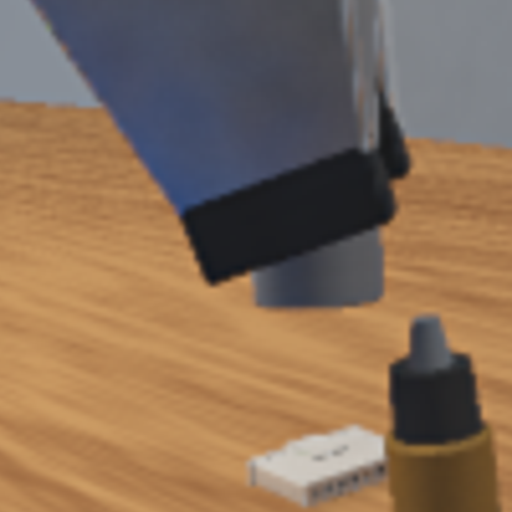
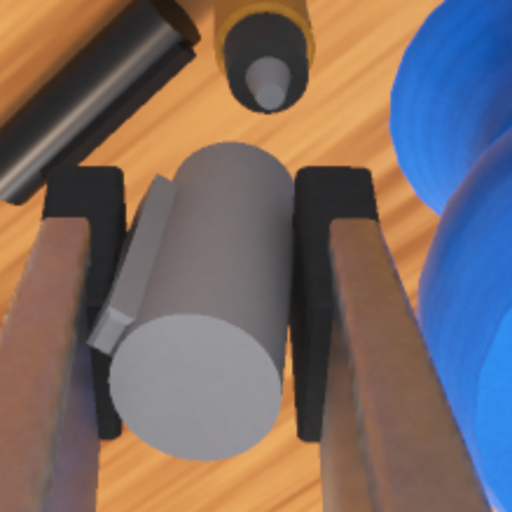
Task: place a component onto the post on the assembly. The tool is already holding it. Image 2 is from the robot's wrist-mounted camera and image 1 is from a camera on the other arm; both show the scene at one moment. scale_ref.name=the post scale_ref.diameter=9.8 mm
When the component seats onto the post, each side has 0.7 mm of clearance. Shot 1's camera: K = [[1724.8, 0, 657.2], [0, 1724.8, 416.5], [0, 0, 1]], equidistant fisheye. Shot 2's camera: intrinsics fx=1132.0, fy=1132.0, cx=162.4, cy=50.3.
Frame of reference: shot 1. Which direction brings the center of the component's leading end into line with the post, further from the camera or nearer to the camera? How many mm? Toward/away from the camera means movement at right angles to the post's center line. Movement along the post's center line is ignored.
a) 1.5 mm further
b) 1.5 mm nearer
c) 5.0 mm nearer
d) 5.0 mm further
c

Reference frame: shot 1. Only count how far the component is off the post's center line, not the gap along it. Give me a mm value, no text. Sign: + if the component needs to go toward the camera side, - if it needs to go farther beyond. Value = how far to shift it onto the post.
5.0

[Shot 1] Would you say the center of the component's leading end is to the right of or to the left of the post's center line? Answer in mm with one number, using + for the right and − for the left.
-10.9

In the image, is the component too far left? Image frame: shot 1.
Yes

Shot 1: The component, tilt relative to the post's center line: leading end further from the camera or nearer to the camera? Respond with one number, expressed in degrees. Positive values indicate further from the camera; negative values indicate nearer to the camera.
-6

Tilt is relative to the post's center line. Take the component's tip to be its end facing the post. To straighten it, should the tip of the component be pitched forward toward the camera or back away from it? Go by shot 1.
The tip should be pitched back away from the camera.

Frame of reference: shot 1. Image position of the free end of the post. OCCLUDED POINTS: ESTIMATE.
[425, 318]

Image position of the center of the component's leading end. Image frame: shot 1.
[319, 301]

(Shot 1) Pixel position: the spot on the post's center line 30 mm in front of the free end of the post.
[397, 30]

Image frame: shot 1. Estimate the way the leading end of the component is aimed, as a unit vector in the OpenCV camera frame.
[0.02, 0.98, 0.21]

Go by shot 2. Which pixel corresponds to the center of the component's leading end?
[233, 199]

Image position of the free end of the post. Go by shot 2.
[270, 96]

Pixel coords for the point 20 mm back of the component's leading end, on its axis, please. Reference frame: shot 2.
[213, 299]

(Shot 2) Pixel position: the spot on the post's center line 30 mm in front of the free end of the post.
[288, 253]

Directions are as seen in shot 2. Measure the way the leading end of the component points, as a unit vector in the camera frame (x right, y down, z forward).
[0.15, -0.33, 0.93]

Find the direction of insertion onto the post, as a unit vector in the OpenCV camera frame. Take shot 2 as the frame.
[0.04, -0.39, 0.92]

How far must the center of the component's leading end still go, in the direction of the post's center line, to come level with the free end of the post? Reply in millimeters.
1.9 mm

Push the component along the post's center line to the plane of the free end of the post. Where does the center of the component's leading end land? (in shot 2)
[233, 191]

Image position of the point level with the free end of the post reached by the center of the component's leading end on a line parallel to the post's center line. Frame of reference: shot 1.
[321, 318]
